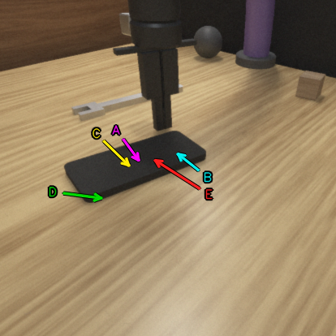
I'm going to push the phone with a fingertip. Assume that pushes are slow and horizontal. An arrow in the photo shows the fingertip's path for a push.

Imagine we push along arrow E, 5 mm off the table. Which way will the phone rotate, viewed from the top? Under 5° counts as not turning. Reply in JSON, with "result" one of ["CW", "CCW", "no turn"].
{"result": "CCW"}
